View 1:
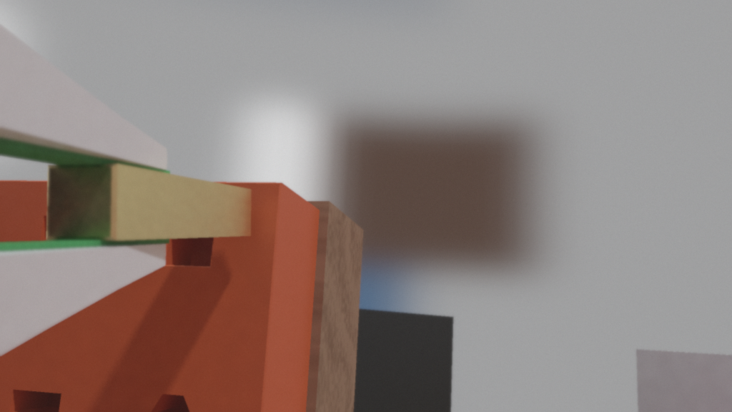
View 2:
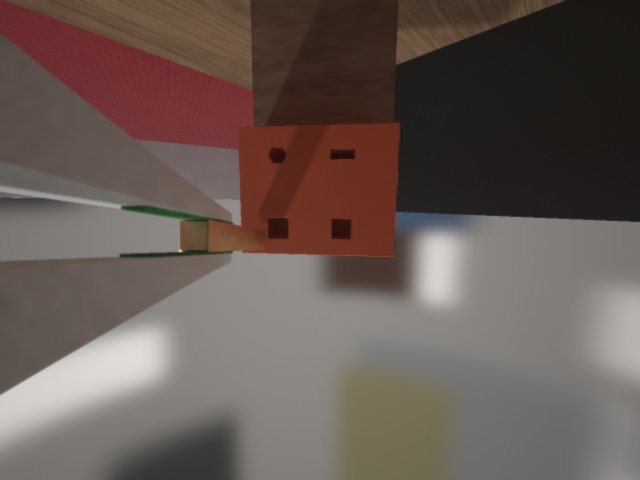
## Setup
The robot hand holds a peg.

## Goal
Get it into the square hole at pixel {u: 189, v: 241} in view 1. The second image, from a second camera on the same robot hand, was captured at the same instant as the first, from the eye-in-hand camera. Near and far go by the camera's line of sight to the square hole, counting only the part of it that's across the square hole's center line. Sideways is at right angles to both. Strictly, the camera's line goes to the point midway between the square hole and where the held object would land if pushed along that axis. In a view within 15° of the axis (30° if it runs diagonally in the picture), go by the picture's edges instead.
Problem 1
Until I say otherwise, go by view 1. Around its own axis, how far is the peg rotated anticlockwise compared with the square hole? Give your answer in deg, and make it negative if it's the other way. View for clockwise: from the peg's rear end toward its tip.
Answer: 1.4

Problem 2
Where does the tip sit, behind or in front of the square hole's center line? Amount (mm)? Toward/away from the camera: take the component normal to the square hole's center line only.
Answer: in front, 7.8 mm

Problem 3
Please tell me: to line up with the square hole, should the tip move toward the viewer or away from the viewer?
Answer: away

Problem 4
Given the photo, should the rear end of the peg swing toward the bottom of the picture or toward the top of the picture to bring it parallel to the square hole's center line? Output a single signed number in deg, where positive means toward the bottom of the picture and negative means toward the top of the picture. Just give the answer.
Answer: -8.0

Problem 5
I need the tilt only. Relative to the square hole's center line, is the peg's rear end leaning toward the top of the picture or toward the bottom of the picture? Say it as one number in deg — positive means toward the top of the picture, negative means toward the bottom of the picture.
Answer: -8.0

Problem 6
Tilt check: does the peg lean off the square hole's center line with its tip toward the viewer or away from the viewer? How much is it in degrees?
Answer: away, 5.7°

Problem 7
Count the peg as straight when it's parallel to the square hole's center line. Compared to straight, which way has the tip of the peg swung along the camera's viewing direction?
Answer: Away from the camera
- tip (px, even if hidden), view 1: (229, 212)
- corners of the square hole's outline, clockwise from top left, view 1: (170, 216), (214, 217), (209, 266), (164, 264)
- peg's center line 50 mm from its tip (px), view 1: (90, 202)
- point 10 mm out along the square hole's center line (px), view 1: (166, 234)
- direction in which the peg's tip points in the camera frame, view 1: [0.15, 0.03, 0.99]
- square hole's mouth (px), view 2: (278, 228)
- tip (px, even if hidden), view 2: (256, 240)
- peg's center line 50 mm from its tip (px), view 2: (197, 236)
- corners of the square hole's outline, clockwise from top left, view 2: (267, 217), (288, 218), (288, 238), (268, 238)
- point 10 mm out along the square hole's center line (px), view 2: (273, 230)
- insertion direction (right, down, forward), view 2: [0.11, -0.13, 0.99]
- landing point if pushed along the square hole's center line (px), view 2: (259, 239)
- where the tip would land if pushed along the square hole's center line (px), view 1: (236, 215)

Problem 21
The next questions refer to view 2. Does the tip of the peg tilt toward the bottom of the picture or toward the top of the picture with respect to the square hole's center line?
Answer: down

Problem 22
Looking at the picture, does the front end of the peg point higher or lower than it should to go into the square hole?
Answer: lower
